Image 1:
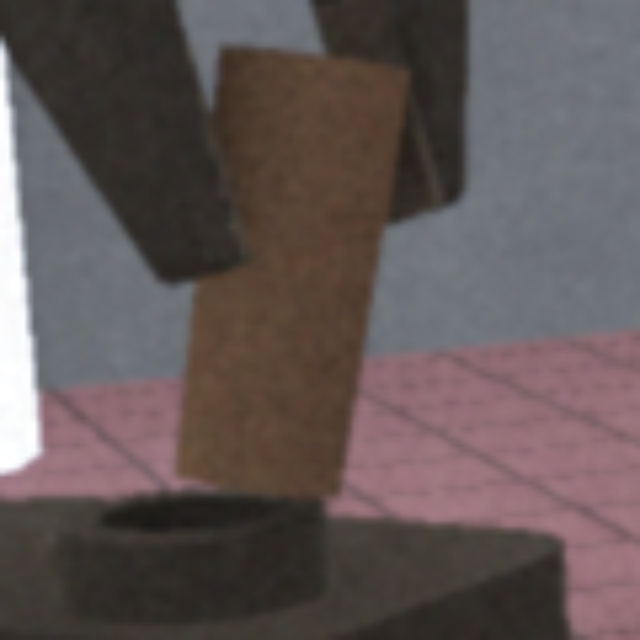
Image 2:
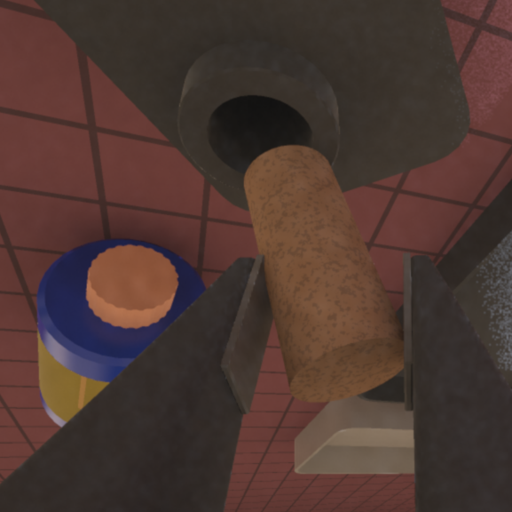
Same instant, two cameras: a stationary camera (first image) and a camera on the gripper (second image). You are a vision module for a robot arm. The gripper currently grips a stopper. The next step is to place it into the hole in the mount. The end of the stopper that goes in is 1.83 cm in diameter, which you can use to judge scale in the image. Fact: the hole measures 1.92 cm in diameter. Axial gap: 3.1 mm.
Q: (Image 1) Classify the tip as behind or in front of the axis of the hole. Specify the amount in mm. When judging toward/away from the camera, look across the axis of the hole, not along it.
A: In front, 5 mm

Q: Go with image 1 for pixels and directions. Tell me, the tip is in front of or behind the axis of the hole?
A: In front

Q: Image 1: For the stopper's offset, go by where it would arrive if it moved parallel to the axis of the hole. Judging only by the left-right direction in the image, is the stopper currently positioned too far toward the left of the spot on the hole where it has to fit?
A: No

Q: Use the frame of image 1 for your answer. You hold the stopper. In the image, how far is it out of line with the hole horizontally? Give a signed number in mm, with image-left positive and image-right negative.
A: -7 mm

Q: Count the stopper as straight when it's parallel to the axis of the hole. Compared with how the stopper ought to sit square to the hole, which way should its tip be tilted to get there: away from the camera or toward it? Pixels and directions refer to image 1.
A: Away from the camera

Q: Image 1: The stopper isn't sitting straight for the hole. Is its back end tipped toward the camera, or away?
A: Away
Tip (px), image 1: [257, 487]
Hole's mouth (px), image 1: [189, 513]
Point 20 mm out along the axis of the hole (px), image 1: [174, 321]
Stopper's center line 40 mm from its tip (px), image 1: [310, 92]
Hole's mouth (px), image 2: [262, 140]
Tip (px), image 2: [289, 180]
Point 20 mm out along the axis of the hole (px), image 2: [256, 220]
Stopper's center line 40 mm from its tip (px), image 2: [347, 354]
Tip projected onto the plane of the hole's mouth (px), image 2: [289, 170]
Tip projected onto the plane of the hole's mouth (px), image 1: [259, 516]

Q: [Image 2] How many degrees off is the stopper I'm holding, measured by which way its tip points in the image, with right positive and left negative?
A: -13°

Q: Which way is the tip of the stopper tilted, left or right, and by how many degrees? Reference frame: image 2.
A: Left, 13 degrees
